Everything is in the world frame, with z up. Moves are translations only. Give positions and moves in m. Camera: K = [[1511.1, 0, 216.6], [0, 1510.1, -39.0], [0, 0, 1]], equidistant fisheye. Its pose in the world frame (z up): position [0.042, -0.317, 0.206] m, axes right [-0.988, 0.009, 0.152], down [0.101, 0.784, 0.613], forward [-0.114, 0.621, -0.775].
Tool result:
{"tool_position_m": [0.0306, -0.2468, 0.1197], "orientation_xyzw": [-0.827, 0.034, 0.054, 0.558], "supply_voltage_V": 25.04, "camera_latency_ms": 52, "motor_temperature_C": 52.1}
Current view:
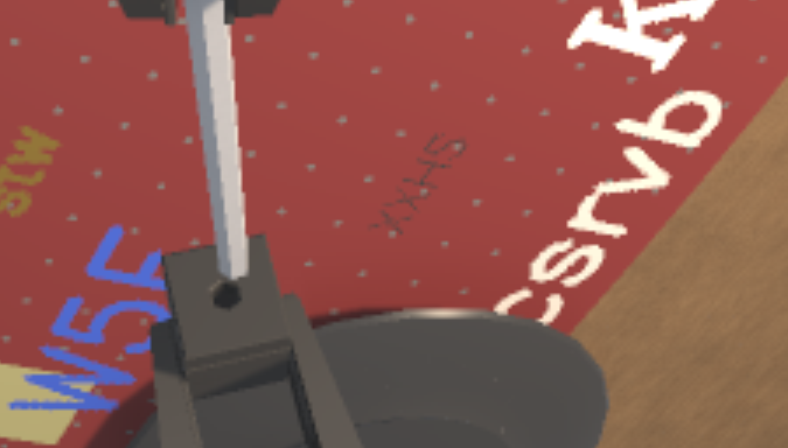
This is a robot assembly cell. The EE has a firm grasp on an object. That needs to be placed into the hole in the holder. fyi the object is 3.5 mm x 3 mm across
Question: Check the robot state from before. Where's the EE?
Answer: [0.0306, -0.2468, 0.1197]
